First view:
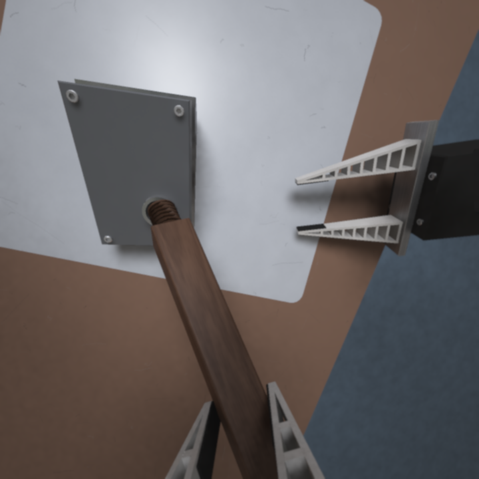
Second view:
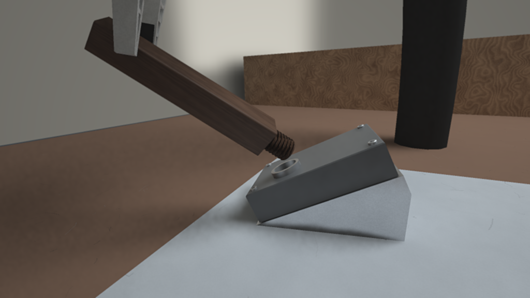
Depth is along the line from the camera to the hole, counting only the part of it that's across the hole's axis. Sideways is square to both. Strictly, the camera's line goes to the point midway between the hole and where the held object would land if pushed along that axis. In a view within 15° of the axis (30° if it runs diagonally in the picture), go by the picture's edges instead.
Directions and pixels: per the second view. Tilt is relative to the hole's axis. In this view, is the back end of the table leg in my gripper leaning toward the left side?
Yes
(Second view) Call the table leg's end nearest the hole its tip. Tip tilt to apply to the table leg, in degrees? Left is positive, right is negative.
+28.9°
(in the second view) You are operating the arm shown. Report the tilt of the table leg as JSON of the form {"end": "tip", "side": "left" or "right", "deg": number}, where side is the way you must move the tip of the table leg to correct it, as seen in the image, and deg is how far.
{"end": "tip", "side": "left", "deg": 28.9}
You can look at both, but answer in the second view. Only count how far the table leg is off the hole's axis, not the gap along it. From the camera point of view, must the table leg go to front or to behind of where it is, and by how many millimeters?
To behind, 5.0 mm
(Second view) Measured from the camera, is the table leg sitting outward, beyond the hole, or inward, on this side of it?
Inward
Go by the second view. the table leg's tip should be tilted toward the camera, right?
yes
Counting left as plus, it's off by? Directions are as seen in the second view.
-6.7 mm
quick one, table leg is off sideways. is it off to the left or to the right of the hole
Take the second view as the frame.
to the right
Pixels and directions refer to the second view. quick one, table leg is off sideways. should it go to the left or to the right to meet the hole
to the left
